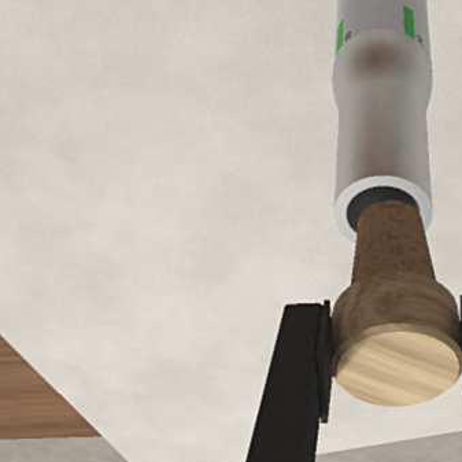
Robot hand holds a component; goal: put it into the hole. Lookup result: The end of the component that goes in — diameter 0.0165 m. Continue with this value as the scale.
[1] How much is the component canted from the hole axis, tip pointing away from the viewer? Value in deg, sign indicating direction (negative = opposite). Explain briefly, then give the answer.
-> If it were straight, the component would be seen about 42° from end-on
It's seen about 42° from end-on
Its back end leans 42 - 42 = 0°
Final answer: 0
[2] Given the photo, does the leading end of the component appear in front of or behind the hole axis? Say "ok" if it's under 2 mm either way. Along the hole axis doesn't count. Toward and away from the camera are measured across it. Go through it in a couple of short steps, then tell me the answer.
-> Tip at (390, 225), hole at (383, 214)
Gap along the axis ≈ 16.4 mm
Pushed straight in, it lands at (389, 173)
Its miss has a component of 41.1 px toward the viewer
Scale that way ≈ 3.49 px/mm
Offset = 41.1 / 3.49 = 11.8 mm
Final answer: in front
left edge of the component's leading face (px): (358, 225)
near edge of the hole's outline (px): (382, 185)
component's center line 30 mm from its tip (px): (396, 338)
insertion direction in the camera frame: [-0.01, -0.75, 0.66]
